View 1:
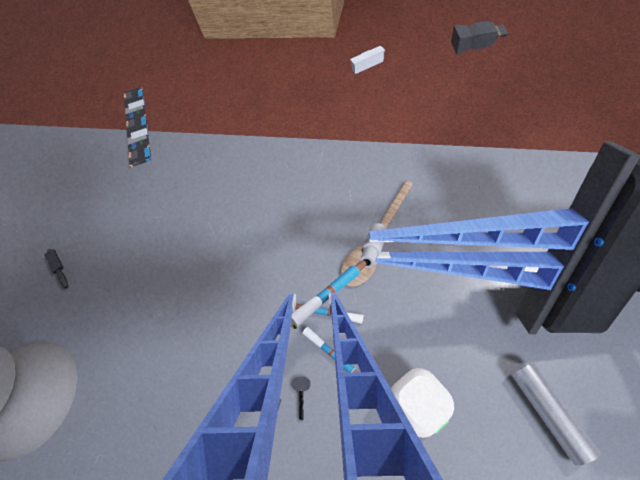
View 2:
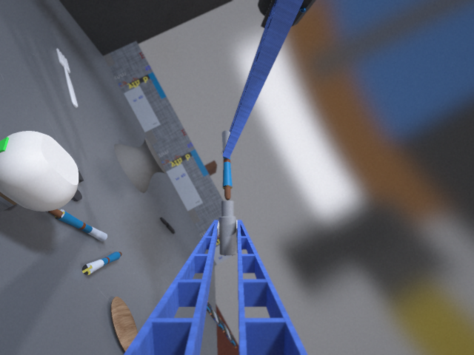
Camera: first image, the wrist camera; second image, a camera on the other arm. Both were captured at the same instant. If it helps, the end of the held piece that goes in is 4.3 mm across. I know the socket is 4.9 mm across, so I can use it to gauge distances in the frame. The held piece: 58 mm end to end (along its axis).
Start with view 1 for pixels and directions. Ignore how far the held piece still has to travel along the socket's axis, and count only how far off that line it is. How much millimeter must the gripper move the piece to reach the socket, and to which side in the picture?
1 mm to the right
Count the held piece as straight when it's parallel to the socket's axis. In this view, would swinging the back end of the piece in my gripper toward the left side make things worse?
Yes
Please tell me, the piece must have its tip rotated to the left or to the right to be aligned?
To the left.
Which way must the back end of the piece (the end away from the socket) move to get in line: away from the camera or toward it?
Toward it
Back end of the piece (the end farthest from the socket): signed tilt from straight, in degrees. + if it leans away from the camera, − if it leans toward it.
5°
